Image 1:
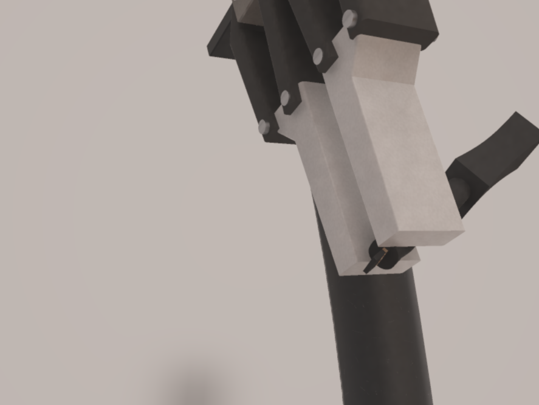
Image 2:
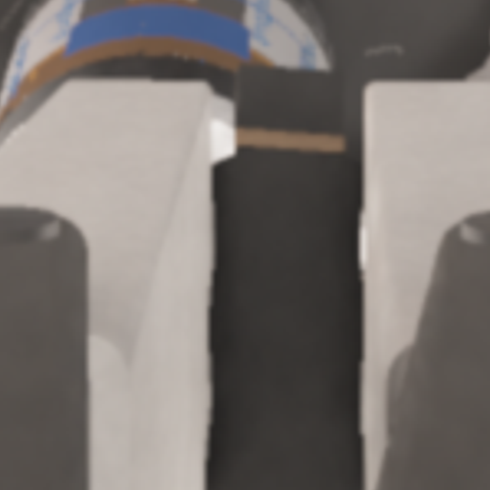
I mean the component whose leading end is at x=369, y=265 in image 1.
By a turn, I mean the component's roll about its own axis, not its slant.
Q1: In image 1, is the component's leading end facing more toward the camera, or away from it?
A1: toward
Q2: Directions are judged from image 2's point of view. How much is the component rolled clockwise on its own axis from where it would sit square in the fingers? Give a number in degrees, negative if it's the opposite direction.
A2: 12
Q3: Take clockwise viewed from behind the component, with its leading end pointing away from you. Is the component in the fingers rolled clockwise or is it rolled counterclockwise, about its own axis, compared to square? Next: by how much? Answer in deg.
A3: clockwise, 12°
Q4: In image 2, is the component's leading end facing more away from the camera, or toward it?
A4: away
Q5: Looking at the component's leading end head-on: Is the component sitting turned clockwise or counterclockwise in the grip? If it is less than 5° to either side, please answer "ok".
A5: counterclockwise
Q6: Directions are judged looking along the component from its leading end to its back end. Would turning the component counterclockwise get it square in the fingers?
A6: no
